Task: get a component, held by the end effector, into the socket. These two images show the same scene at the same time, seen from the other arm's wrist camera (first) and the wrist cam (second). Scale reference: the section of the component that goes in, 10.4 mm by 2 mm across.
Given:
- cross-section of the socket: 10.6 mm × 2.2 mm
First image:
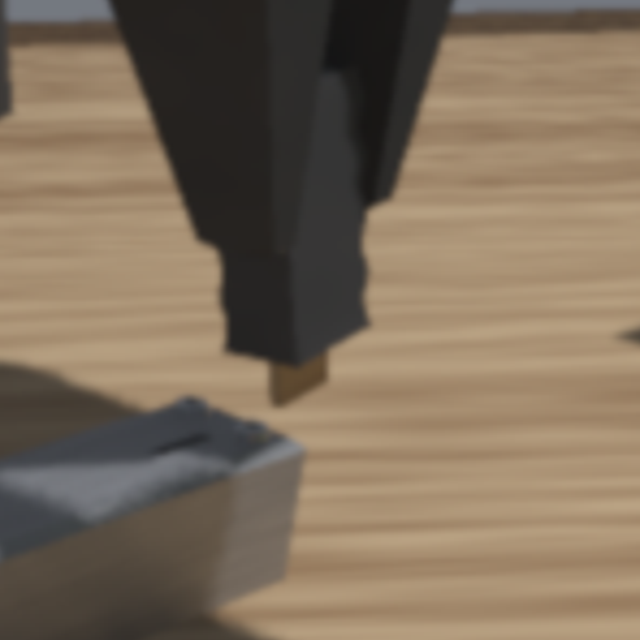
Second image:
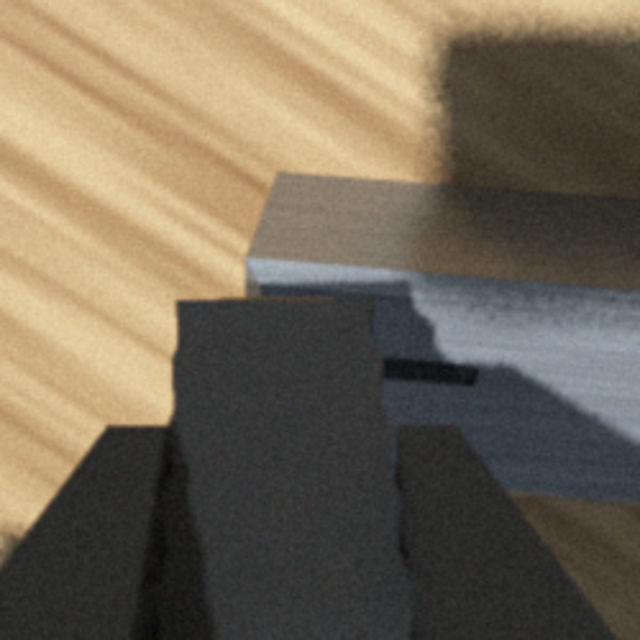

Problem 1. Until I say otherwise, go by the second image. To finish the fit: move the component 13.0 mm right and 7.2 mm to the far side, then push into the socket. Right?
Not yet. Swing the component's tail end 10 degrees left and 6 degrees to the near side, pivoting on its leading end. Then make that move, and slide it straight in.
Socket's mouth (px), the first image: (181, 444)
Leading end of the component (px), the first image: (299, 393)
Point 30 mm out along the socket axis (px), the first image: (208, 230)
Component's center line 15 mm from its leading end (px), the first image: (293, 288)
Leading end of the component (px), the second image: (273, 306)
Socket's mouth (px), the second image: (417, 370)
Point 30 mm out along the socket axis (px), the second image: (394, 582)
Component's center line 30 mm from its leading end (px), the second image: (281, 567)
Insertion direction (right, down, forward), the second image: [0.13, -0.31, 0.94]
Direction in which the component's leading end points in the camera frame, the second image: [-0.02, -0.43, 0.90]
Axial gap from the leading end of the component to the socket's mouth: 7.6 mm
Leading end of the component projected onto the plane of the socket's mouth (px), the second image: (285, 267)
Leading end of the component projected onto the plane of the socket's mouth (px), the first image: (291, 445)
